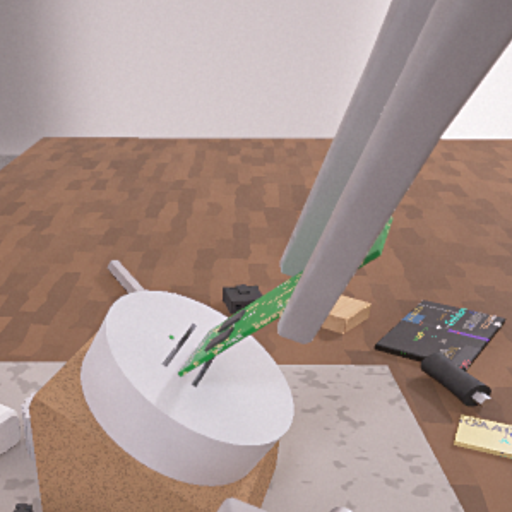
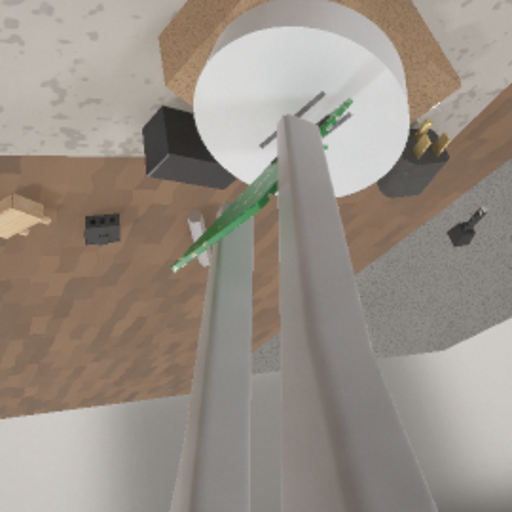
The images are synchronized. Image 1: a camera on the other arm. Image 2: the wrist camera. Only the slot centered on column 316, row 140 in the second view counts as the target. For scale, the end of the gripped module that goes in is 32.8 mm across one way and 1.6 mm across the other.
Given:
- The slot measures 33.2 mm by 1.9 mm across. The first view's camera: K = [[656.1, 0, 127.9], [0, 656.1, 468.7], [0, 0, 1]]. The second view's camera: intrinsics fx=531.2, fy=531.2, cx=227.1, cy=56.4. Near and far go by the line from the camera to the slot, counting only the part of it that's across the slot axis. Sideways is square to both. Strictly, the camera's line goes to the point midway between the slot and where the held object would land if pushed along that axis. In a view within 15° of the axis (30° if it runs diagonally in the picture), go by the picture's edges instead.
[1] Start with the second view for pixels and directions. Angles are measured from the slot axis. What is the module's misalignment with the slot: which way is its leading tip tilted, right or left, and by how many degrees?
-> Right, 17 degrees
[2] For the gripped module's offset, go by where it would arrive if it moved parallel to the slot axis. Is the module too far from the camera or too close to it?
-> Too close to the camera, by 8.8 mm.
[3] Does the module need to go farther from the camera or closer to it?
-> Farther from the camera, by 8.8 mm.
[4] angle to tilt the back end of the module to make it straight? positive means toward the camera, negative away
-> -13°
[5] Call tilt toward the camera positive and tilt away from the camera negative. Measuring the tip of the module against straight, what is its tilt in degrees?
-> -13°
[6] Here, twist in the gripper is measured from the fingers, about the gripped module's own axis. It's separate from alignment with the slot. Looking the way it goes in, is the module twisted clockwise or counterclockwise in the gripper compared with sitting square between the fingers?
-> It's twisted clockwise in the gripper.
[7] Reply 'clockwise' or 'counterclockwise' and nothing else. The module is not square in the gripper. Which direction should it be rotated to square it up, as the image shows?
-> counterclockwise
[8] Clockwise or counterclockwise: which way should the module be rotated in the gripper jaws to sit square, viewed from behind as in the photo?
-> Counterclockwise
